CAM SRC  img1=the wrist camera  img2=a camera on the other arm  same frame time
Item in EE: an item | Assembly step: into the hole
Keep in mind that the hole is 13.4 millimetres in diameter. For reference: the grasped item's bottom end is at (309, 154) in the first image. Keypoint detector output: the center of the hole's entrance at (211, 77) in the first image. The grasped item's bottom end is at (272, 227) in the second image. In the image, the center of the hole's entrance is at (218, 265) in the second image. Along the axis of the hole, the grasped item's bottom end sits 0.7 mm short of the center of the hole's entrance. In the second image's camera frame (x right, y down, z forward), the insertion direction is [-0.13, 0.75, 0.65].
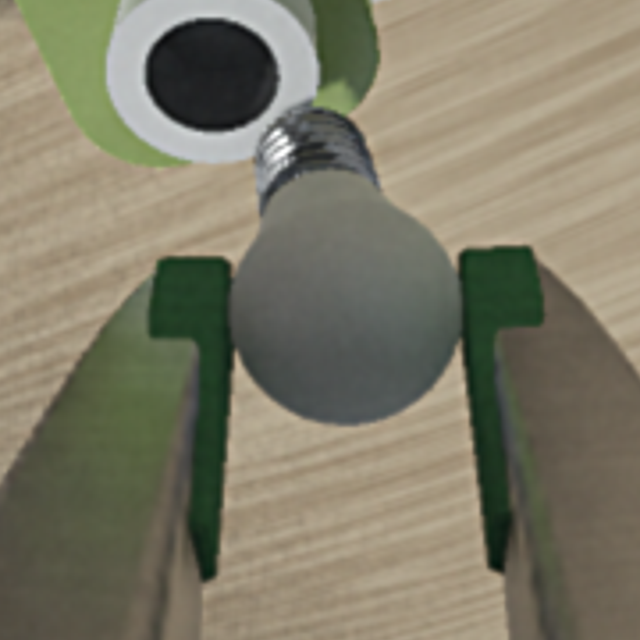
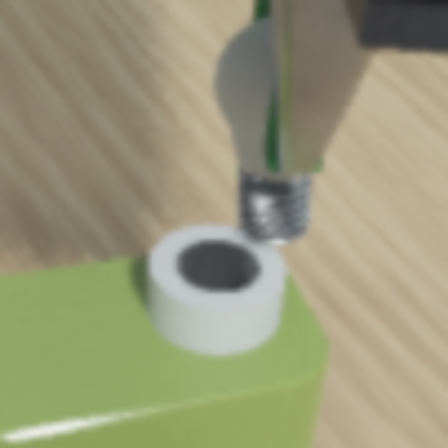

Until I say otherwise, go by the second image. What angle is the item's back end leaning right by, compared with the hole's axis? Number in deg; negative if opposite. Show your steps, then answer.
Leading end at (272, 227)
10 mm back along its center line: (275, 172)
If it were straight, that would be at (279, 175)
The difference has a component of 4.4 px left
At about 6.46 px/mm, that's 4.4 / 6.46 = 0.7 mm
Its back end leans asin(0.7 / 10) = 4° that way, so its leading end points right
Final answer: -4
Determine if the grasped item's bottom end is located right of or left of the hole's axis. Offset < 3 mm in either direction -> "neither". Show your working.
Leading end at (272, 227), hole at (218, 265)
Gap along the axis ≈ 0.7 mm
Pushed straight in, it lands at (272, 231)
Its miss has a component of 49.9 px right
Scale that way ≈ 6.38 px/mm
Offset = 49.9 / 6.38 = 7.8 mm
Final answer: right
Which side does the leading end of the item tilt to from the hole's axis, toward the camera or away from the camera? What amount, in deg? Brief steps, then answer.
If it were straight, the item would be seen about 54° from end-on
It's seen about 59° from end-on
Its back end leans 59 - 54 = 5° away from the camera, so its leading end points toward the camera
Final answer: 5° toward
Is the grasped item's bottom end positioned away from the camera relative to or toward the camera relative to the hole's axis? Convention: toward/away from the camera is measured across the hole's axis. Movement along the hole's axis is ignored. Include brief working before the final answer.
The second image: leading end at (272, 227), hole at (218, 265)
The first image: leading end at (309, 154), hole at (211, 77)
Let g be the gap along the axis, d the offset away from the second image's camera, and s the offset to the right in the second image
s ≈ 7.8 mm
In the second image it looks 7.0 mm out along the axis: 0.79 g + 0.62 d - 0.02 s = 7.0
In the first image it looks 10.6 mm across the axis (right is positive): 1.0 d = 10.6
Solving: g = 0.7 mm, d = 10.6 mm
Final answer: away
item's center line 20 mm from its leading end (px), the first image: (338, 276)
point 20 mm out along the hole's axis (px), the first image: (200, 204)
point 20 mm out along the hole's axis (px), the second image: (228, 155)
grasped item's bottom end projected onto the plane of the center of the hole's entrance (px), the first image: (309, 150)
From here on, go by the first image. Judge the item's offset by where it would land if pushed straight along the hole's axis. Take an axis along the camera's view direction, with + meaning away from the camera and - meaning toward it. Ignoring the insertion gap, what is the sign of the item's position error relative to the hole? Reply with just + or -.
+
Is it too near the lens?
No
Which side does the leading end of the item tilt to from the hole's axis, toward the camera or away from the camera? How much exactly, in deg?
3° away
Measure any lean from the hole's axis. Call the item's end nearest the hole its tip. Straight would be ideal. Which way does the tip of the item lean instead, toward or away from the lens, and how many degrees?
Away from the lens, 3°
